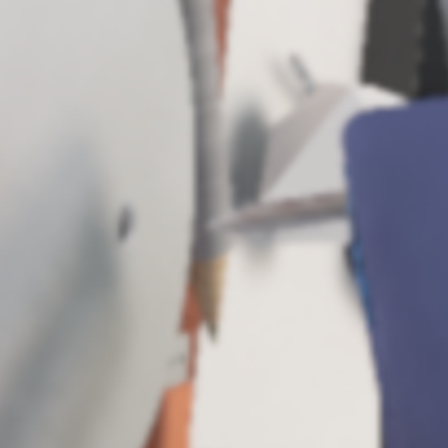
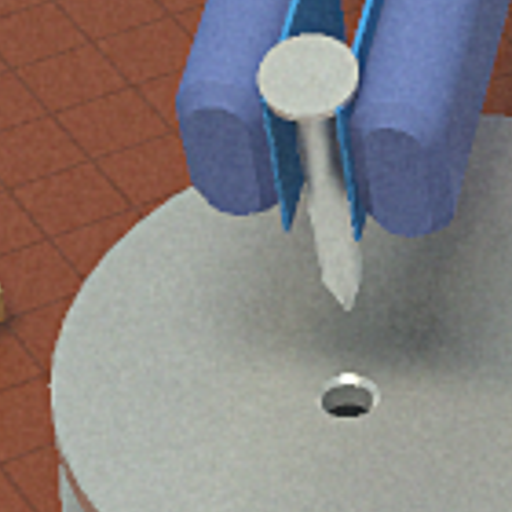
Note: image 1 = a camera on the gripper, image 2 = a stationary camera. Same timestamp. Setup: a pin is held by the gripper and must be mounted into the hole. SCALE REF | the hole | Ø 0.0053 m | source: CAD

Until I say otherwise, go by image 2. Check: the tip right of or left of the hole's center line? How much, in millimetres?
Right, 0.4 mm
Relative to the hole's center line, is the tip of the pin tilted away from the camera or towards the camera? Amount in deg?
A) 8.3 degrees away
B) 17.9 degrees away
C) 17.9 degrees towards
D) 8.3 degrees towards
B
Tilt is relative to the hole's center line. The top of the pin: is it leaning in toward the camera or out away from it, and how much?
In toward the camera, 17.9 degrees
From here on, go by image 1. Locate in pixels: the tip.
(207, 226)
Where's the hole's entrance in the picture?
(127, 224)
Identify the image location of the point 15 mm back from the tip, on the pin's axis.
(320, 209)
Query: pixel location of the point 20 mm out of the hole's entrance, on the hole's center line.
(271, 232)
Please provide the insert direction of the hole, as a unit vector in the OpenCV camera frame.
[-0.95, -0.02, 0.30]
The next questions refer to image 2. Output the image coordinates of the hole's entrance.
(347, 396)
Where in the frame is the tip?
(348, 307)
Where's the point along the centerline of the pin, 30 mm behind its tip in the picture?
(317, 130)
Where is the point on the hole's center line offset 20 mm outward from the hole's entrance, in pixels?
(341, 238)
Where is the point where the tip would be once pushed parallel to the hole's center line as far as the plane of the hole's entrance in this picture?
(351, 396)
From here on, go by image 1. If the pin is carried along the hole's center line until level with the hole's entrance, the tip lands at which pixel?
(127, 222)
